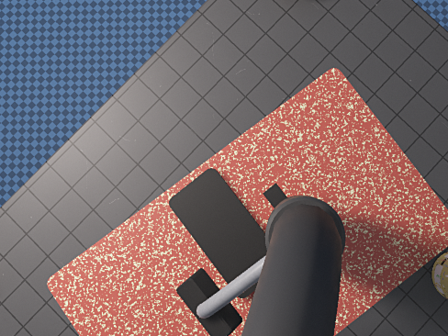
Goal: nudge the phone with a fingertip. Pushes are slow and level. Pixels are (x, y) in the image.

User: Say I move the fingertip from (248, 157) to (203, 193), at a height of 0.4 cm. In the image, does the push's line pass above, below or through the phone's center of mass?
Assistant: Above it

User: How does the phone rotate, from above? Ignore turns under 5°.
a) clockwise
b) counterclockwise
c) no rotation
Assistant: b
